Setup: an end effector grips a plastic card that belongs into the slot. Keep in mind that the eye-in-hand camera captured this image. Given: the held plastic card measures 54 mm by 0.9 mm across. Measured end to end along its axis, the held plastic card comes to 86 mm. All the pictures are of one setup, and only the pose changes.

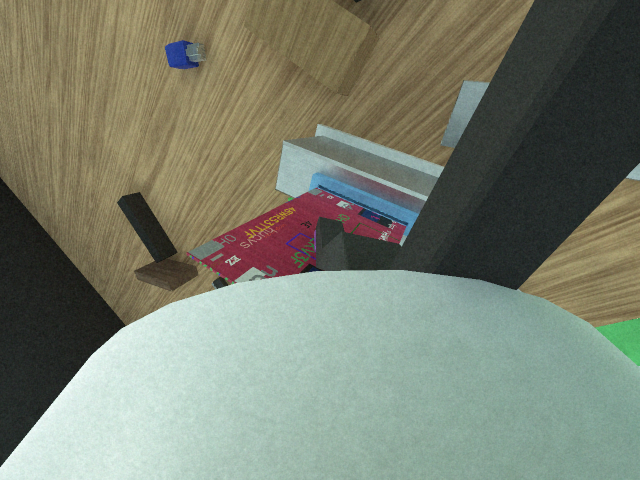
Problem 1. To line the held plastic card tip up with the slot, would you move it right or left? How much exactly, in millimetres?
0.0 mm
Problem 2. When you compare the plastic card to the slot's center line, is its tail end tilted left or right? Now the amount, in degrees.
0 deg
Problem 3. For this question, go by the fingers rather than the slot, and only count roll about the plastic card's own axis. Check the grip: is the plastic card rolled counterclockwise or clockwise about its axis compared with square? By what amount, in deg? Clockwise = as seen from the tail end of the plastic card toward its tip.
0 deg
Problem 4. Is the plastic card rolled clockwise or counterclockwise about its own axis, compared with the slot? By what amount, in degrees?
0 deg
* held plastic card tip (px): [358, 206]
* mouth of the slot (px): [360, 204]

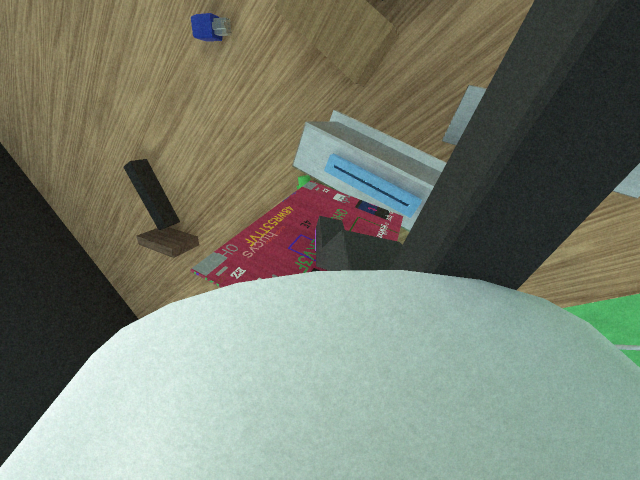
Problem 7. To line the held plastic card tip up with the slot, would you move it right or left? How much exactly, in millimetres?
left, 0.1 mm
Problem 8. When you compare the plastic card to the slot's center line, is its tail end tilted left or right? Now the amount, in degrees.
right, 4 deg
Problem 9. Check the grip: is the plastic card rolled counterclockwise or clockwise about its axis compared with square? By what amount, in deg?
0 deg
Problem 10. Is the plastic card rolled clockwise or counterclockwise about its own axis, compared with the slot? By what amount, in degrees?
counterclockwise, 6 deg
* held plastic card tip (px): [354, 198]
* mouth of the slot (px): [369, 185]

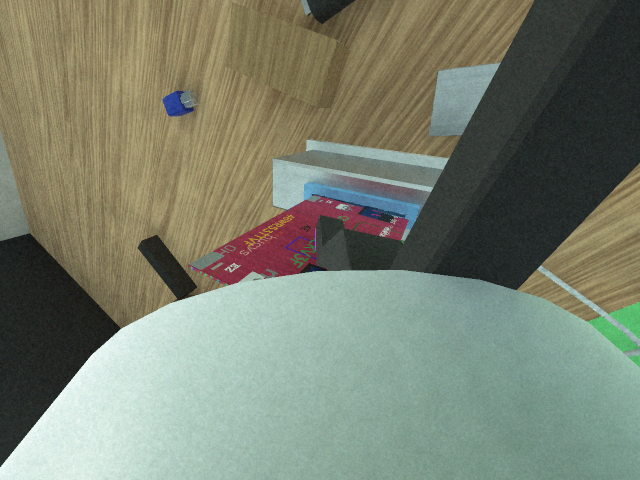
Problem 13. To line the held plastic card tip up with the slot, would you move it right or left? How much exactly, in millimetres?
left, 2.6 mm
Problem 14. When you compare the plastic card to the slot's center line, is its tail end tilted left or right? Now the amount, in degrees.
0 deg
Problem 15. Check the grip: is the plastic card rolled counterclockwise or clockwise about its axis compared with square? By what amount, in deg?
counterclockwise, 9 deg
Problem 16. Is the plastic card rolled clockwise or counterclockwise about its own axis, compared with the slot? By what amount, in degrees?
clockwise, 2 deg
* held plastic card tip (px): [358, 207]
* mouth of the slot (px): [354, 205]

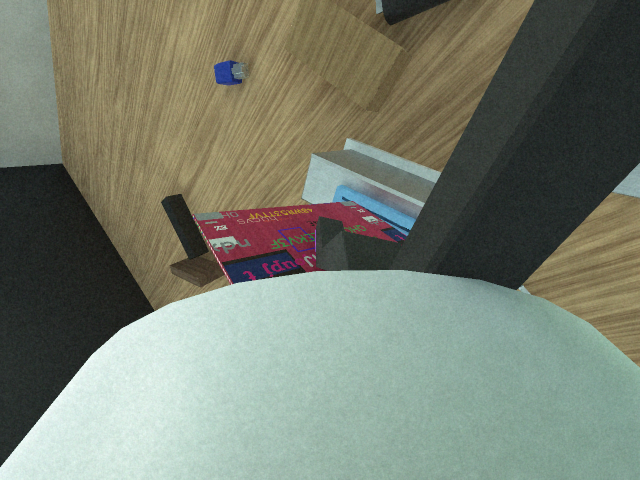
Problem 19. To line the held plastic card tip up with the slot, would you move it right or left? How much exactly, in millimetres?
left, 8.1 mm
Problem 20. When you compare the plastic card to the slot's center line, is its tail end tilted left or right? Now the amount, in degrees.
left, 18 deg
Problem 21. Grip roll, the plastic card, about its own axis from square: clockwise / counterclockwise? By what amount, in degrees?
counterclockwise, 2 deg
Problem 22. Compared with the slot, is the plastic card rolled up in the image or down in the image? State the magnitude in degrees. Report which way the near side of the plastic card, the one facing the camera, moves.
up, 2 deg
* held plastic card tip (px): [388, 224]
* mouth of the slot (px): [381, 218]

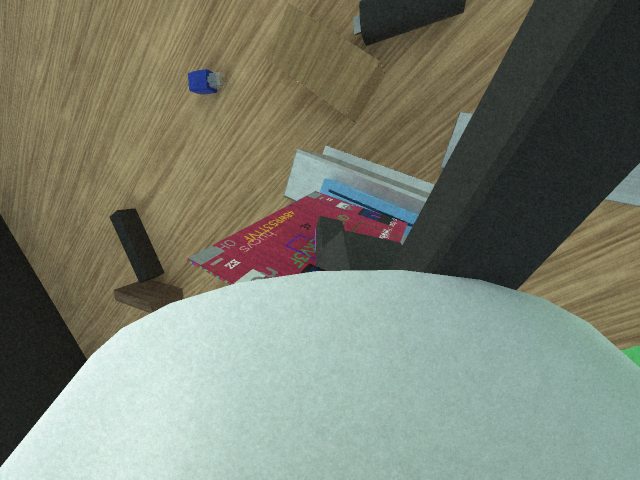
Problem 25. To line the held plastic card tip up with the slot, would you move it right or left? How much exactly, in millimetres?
right, 4.9 mm
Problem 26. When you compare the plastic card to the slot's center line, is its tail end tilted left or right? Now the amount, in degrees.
left, 2 deg
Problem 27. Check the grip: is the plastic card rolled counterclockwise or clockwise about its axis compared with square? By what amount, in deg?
counterclockwise, 4 deg
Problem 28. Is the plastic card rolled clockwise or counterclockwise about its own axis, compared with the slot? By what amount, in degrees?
counterclockwise, 4 deg
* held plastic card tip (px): [358, 206]
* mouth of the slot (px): [370, 208]

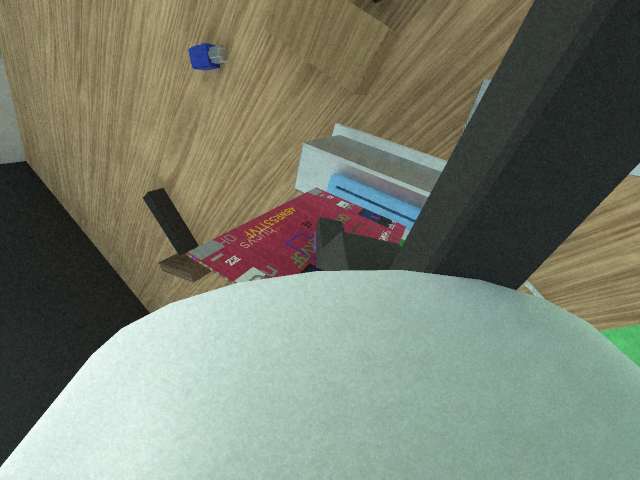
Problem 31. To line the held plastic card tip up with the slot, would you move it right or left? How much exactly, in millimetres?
right, 6.5 mm
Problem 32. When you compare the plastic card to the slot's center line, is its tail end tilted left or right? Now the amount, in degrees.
right, 3 deg
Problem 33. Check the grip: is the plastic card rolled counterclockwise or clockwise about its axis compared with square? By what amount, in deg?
0 deg
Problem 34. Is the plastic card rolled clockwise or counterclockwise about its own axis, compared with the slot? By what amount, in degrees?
0 deg
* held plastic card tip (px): [358, 206]
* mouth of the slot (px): [376, 205]

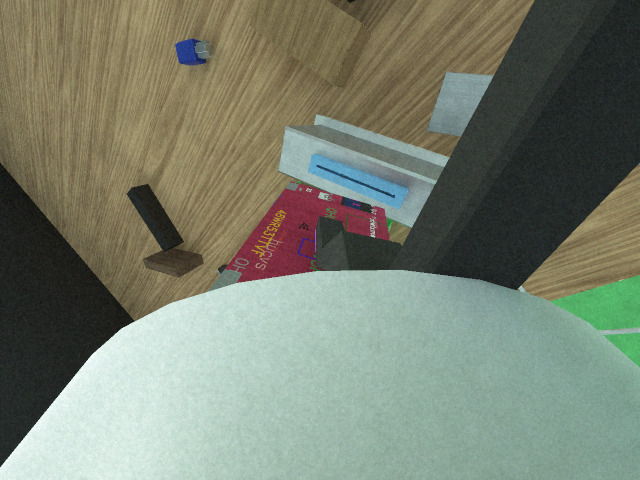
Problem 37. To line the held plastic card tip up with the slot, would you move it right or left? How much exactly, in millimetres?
right, 0.6 mm
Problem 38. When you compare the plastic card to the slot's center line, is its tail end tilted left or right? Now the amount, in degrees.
right, 17 deg
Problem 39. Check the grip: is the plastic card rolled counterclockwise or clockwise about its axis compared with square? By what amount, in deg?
0 deg
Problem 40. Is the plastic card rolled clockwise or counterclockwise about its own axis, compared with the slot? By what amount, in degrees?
0 deg
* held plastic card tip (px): [337, 195]
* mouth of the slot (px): [353, 180]

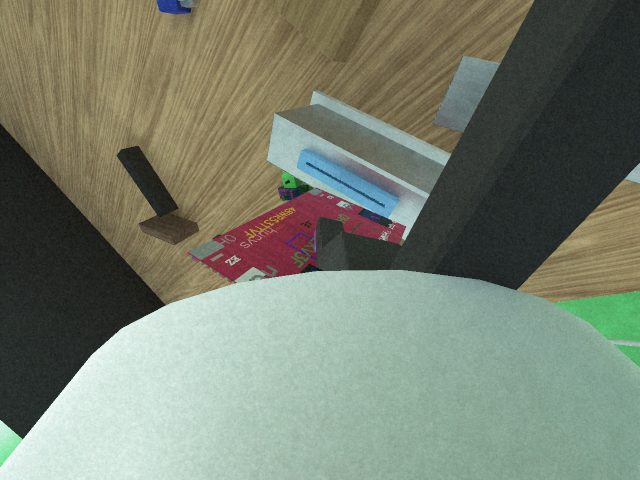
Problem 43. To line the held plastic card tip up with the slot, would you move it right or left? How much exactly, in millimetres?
left, 14.7 mm
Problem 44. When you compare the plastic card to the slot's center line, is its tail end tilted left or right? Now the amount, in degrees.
right, 2 deg
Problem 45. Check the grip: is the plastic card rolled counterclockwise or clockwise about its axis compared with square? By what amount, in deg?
0 deg
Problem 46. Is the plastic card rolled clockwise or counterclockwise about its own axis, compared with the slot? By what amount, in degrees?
counterclockwise, 7 deg
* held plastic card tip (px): [358, 206]
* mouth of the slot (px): [343, 184]
